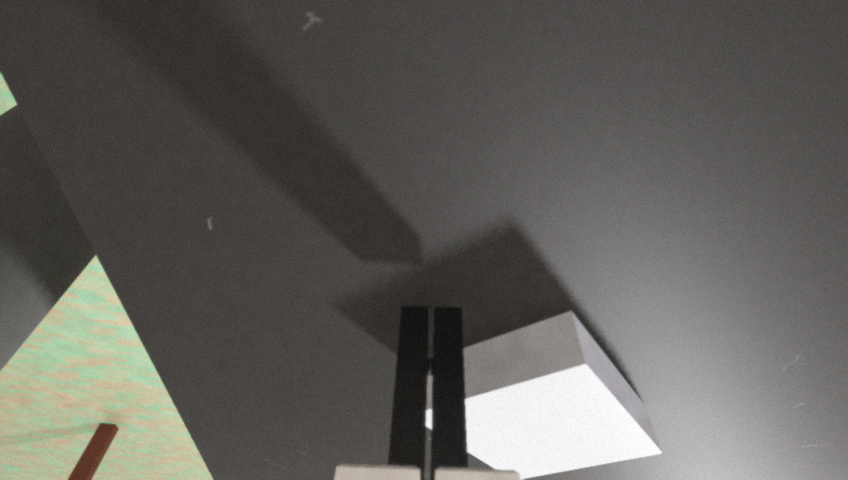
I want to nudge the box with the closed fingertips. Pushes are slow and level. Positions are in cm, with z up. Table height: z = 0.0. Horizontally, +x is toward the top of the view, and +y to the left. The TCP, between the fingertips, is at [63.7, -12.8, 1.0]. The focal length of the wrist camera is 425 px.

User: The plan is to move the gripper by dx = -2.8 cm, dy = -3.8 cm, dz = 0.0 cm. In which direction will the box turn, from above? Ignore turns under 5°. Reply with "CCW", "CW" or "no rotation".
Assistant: CW

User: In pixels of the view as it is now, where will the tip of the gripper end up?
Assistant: [534, 364]

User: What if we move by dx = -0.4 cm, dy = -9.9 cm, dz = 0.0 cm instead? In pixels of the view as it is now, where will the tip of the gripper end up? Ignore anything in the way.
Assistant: [734, 331]
